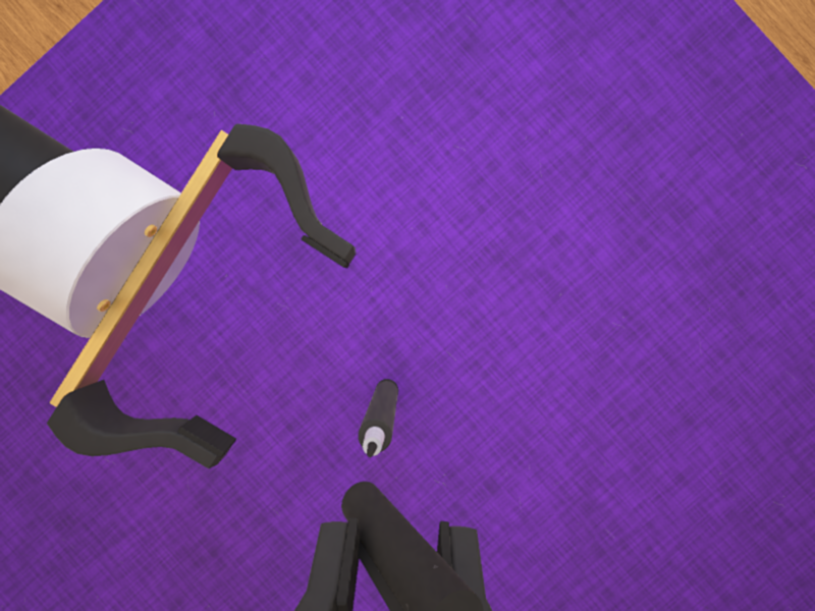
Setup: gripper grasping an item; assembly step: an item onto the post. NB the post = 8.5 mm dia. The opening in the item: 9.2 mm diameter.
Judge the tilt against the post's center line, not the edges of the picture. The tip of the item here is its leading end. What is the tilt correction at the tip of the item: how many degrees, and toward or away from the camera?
8° toward the camera
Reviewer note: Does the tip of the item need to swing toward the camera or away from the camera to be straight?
The tip needs to swing 8° toward the camera.
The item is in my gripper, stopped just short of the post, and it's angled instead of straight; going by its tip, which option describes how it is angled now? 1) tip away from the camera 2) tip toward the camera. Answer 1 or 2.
1
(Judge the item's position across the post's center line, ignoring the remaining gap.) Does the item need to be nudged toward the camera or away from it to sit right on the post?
Toward it
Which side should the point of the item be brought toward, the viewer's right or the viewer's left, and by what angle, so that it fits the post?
The viewer's right, 24°
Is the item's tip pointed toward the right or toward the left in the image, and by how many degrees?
Toward the left, 24°
